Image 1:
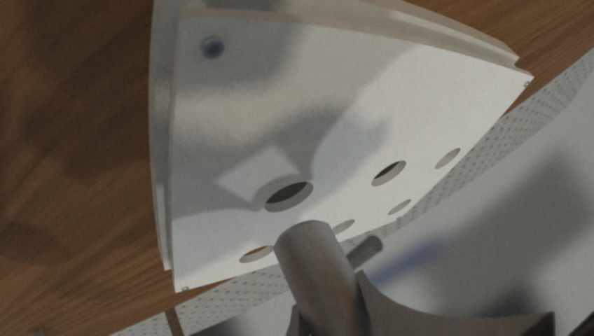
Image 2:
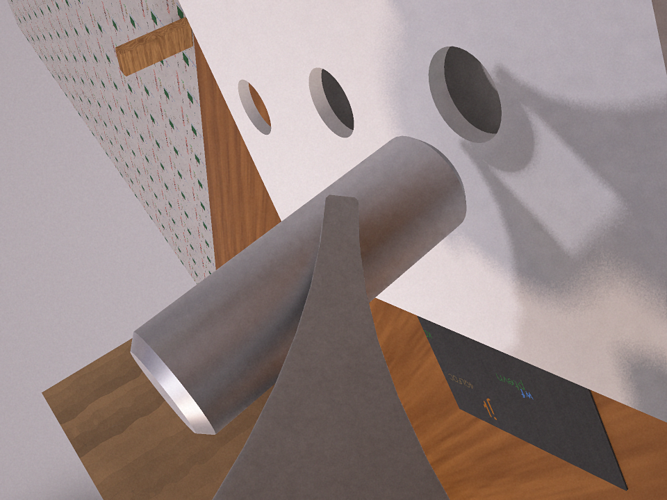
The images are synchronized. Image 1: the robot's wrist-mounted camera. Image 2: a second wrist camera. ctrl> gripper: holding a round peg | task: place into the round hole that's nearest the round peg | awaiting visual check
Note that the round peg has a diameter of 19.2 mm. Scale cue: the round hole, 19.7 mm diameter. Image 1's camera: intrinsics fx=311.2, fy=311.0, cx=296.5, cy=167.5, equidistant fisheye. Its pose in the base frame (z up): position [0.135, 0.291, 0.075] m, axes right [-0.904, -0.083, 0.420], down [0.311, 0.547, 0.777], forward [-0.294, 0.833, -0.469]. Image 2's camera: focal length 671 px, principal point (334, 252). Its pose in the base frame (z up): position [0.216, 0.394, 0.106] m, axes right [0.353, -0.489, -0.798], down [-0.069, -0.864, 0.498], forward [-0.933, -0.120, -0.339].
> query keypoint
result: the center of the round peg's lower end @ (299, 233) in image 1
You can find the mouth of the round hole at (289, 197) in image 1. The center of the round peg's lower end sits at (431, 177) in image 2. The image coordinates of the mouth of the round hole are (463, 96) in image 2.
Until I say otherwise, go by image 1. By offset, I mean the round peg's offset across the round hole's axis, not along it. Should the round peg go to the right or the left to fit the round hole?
It should go to the right.
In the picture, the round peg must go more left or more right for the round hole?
More right
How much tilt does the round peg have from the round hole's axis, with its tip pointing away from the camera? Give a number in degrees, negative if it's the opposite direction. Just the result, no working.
6
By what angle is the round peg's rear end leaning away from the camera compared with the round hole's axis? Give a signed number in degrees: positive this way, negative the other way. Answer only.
-6
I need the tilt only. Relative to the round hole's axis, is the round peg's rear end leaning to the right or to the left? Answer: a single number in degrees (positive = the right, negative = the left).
-1
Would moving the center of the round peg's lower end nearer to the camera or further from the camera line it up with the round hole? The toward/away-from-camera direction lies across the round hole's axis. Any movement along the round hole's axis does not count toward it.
further
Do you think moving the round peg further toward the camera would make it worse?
Yes
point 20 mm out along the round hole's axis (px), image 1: (313, 245)
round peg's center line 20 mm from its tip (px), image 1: (326, 289)
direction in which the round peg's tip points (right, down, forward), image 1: [-0.39, -0.73, 0.56]
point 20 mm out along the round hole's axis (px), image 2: (381, 142)
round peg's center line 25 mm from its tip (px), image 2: (328, 260)
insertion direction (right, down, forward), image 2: [0.80, -0.50, 0.34]
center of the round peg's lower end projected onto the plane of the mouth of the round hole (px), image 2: (501, 134)
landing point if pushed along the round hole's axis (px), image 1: (277, 189)
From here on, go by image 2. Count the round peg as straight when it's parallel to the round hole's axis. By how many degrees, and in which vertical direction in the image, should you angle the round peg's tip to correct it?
6° down
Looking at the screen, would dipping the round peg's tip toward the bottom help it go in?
Yes
